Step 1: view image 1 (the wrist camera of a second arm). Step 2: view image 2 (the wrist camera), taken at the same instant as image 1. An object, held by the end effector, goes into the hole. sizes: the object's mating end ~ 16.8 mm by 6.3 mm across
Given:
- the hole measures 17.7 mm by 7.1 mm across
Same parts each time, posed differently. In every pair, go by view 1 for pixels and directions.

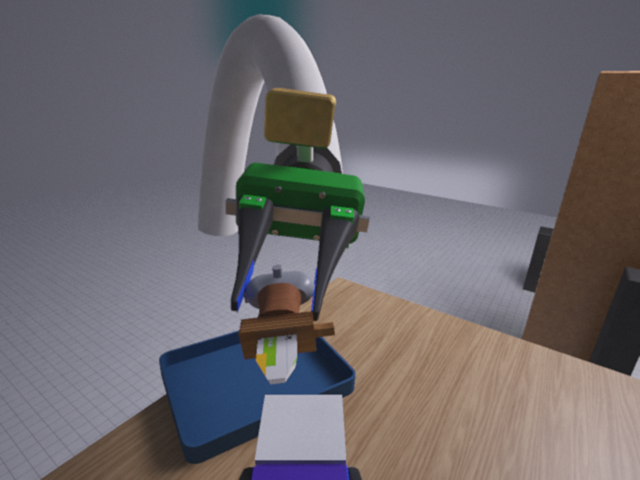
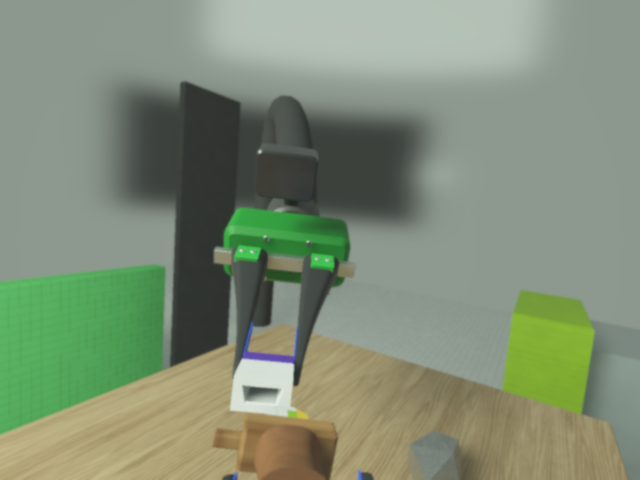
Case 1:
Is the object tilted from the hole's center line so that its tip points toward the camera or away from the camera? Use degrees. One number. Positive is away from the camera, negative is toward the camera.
-1
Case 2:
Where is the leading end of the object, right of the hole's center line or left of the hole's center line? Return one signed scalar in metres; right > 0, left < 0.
-0.0109
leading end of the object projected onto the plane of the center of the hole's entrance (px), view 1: x=273, y=408
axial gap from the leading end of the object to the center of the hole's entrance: 0.0123 m

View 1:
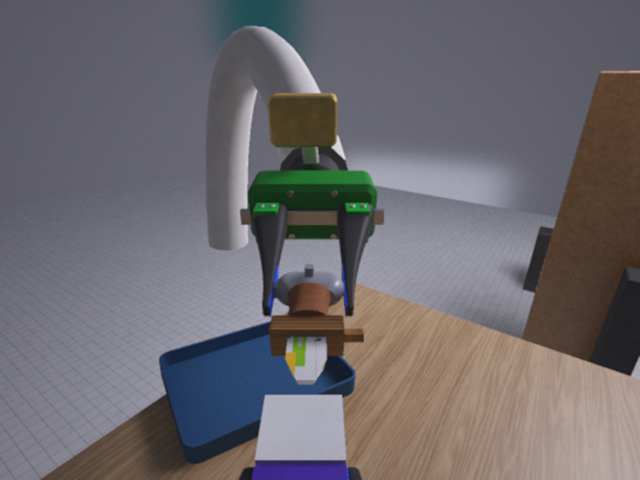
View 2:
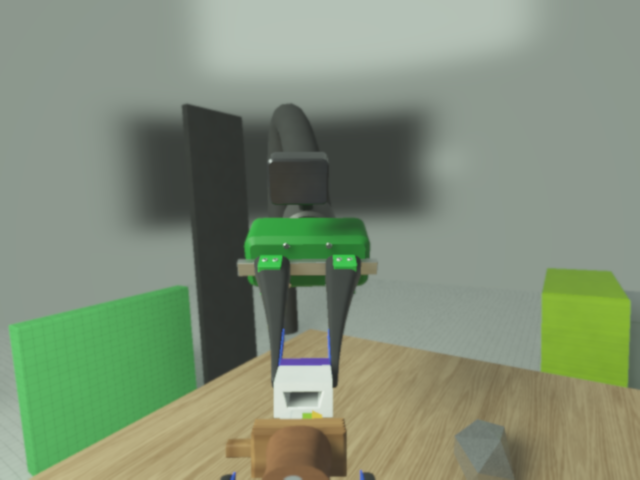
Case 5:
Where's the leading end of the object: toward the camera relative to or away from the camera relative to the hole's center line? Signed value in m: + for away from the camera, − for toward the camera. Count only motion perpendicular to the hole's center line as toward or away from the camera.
0.0000
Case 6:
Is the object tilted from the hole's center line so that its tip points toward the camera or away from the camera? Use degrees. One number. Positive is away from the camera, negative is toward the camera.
0
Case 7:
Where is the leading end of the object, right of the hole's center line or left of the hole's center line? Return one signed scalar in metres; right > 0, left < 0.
0.0000
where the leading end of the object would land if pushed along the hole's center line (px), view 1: x=304, y=410
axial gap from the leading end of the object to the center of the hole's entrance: 0.0123 m

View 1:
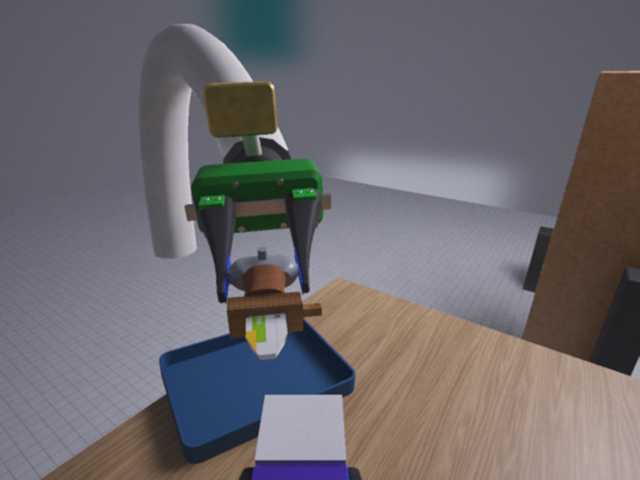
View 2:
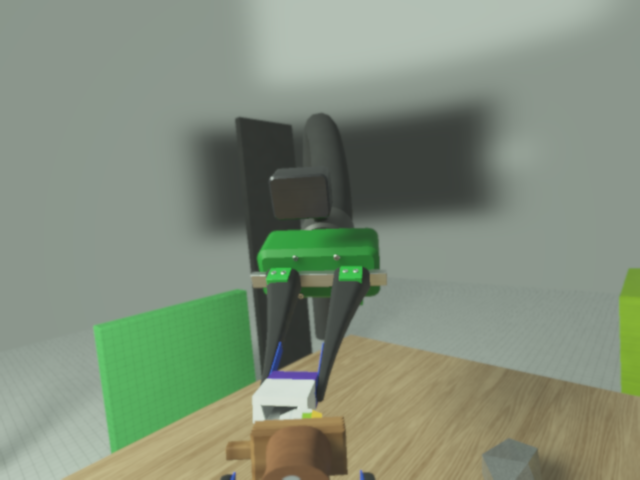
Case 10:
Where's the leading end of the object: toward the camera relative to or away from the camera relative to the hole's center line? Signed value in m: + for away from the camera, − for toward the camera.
-0.0071
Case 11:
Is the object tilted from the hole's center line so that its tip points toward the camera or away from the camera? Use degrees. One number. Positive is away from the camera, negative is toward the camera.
-2
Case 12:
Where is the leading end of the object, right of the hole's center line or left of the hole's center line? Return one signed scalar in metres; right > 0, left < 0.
-0.0155
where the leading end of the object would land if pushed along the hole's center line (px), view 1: x=261, y=392
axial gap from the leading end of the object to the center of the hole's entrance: 0.0168 m

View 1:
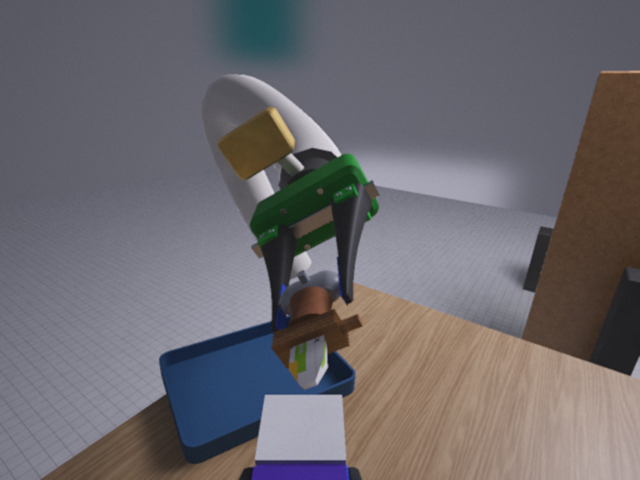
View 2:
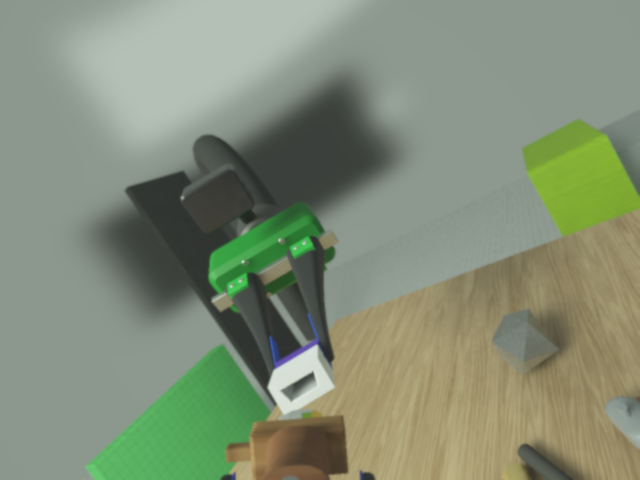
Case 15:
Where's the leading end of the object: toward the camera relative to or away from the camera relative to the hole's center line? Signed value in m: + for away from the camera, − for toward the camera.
0.0045
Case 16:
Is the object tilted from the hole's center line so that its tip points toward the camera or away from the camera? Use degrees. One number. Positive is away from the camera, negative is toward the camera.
0
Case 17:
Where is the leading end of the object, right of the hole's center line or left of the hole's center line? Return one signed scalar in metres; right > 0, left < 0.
0.0016
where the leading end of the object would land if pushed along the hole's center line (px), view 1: x=308, y=418
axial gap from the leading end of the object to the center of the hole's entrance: 0.0148 m
